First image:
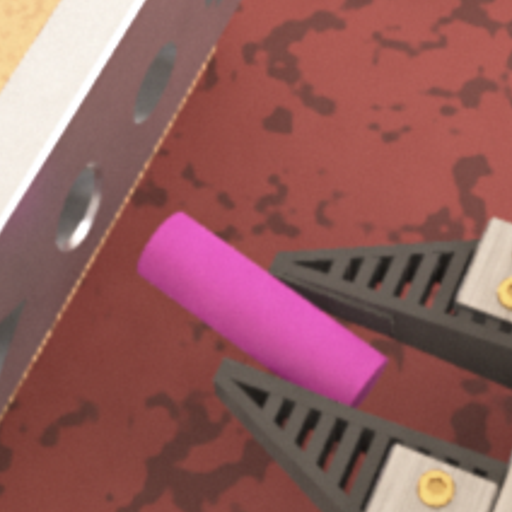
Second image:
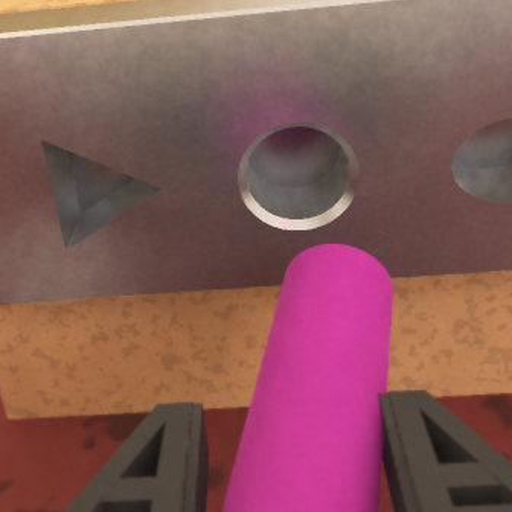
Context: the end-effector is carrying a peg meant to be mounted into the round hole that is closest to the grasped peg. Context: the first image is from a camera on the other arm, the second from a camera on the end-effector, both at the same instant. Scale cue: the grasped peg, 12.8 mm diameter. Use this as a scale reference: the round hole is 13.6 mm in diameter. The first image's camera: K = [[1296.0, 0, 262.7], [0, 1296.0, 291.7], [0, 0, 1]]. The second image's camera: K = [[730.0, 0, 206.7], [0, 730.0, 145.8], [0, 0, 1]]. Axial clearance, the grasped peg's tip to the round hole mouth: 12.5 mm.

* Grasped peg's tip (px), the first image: (161, 243)
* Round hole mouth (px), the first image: (80, 207)
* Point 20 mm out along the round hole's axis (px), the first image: (189, 250)
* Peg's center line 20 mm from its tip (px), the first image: (254, 311)
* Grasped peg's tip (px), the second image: (337, 287)
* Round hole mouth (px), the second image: (298, 178)
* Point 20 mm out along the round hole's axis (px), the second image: (311, 263)
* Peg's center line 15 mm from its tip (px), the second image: (321, 382)
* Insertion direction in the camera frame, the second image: [0.04, -0.41, 0.91]
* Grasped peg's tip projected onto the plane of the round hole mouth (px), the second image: (326, 233)
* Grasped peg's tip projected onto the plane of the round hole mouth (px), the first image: (96, 217)
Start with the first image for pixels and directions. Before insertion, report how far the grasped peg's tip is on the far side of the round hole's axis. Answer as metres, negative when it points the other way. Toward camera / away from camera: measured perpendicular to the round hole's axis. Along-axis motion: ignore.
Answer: 0.0092
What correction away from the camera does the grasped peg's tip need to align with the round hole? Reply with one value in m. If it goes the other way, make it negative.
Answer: -0.0092
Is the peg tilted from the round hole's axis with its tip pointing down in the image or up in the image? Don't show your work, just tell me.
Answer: Up
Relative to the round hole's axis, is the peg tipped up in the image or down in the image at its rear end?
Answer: Down
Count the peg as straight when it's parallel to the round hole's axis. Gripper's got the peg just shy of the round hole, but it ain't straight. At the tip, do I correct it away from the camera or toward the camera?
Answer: Toward
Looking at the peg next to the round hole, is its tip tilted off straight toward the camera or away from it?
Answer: Its tip is tilted off away from the camera.
